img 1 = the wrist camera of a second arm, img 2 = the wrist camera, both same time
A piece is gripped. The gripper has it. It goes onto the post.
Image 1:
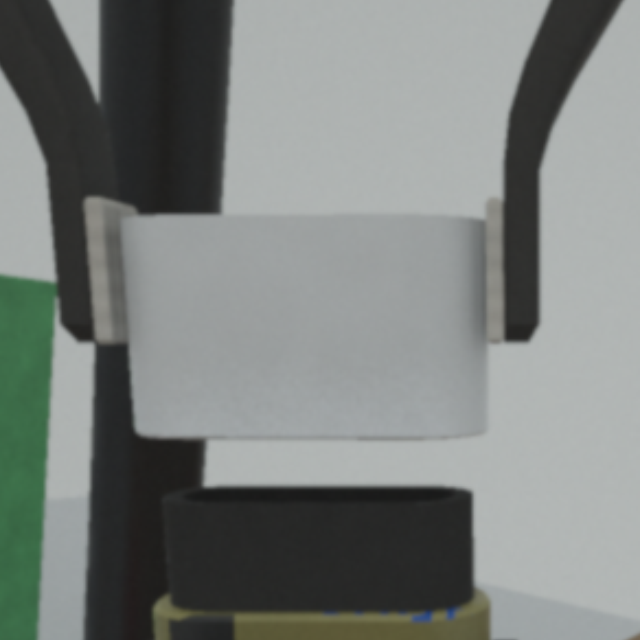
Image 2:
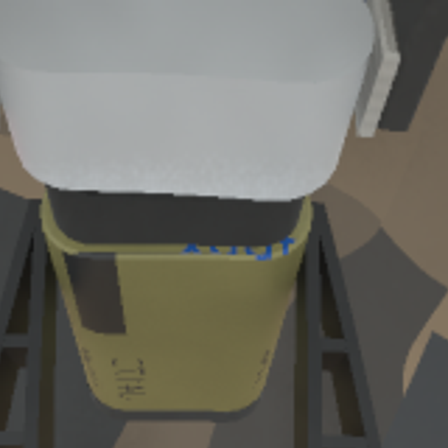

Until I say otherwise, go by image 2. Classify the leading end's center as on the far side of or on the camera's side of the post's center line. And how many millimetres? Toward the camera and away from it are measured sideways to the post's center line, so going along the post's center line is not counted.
2.1 mm to the camera's side
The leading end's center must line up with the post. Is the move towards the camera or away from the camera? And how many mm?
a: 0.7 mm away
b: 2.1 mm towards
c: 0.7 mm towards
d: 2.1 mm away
d
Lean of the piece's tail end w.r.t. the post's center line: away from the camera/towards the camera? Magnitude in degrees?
0°
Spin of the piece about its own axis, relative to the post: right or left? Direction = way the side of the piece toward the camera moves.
Left
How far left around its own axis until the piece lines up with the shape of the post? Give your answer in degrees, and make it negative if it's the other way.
-3
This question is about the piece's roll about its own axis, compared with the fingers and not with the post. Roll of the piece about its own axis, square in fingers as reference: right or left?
Left
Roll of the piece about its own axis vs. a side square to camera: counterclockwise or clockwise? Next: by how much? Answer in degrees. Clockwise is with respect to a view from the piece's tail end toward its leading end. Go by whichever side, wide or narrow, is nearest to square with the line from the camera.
4° clockwise
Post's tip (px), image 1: (320, 494)
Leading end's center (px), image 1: (315, 431)
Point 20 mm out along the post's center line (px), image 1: (312, 318)
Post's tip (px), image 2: (176, 155)
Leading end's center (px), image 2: (177, 135)
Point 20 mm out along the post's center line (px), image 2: (176, 59)
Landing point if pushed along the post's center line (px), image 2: (177, 168)
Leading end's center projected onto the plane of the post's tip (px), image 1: (318, 497)
